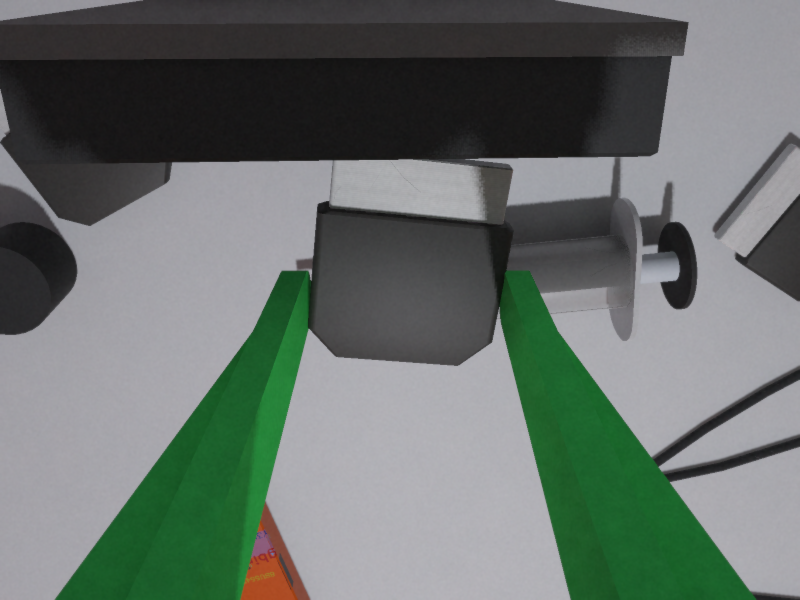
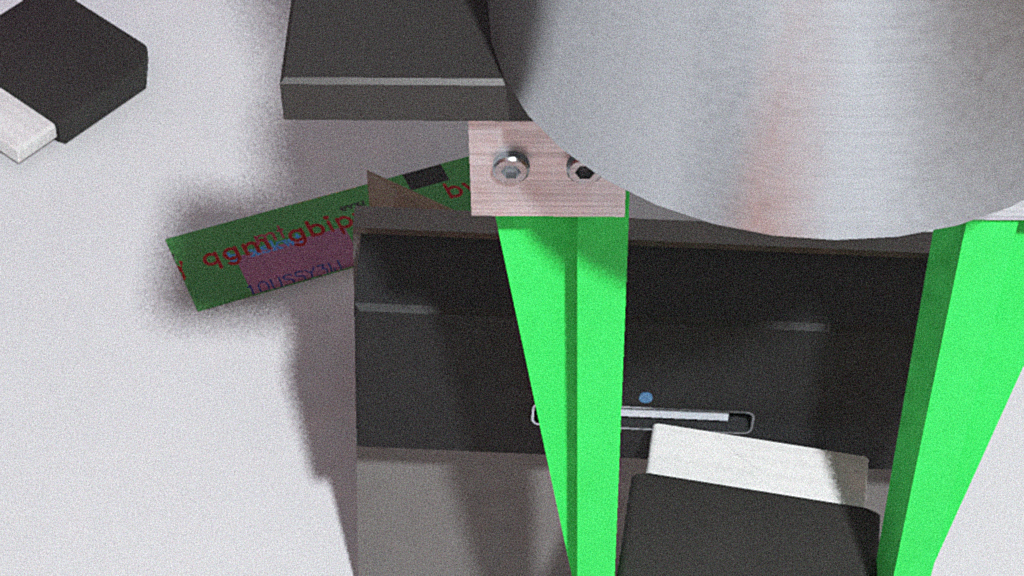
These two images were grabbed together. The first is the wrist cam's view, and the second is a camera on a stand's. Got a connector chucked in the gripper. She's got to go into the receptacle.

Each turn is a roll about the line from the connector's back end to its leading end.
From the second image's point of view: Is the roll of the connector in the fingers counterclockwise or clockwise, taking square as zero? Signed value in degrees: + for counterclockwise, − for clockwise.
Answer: -4.6
